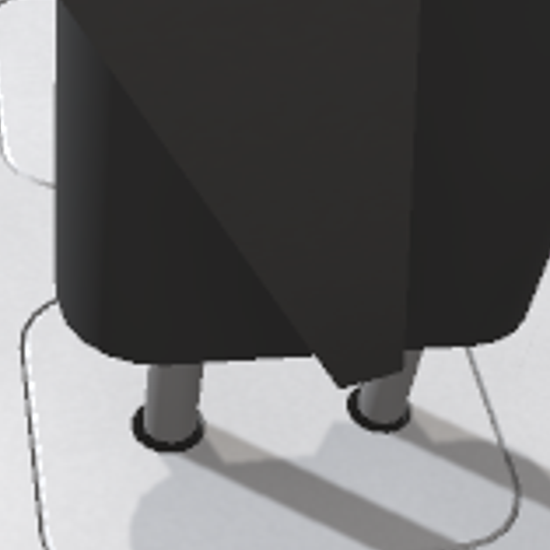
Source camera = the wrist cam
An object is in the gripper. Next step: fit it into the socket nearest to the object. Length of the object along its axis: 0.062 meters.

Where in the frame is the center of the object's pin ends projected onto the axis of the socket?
(278, 414)
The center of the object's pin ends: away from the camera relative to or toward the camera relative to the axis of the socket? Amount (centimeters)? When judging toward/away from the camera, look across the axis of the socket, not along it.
0.0 cm
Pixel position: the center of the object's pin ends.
(278, 416)
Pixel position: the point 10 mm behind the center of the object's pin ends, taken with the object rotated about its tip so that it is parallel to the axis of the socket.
(293, 345)
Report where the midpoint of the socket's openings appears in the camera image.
(278, 416)
